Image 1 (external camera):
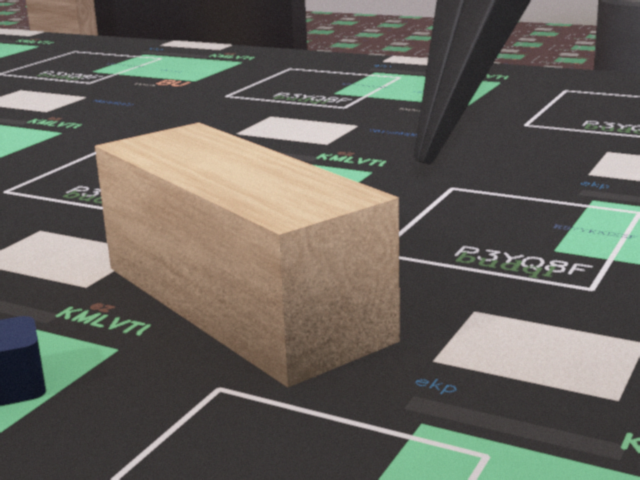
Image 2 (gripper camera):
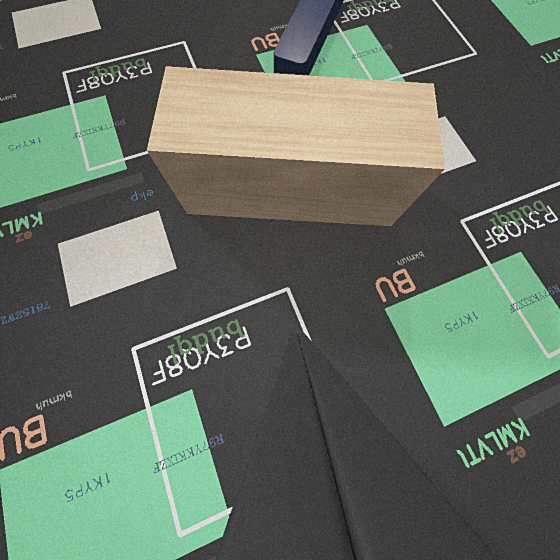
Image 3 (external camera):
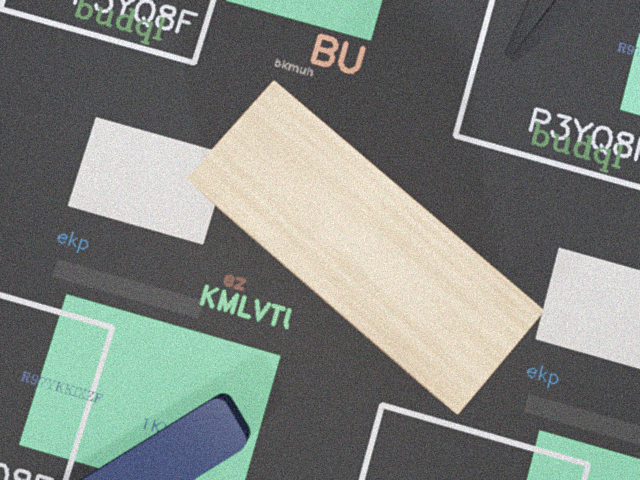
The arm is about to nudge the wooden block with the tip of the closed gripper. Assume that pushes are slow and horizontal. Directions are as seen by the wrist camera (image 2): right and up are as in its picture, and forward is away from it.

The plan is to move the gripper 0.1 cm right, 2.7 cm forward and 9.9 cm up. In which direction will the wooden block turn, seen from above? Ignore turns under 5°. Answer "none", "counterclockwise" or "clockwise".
none
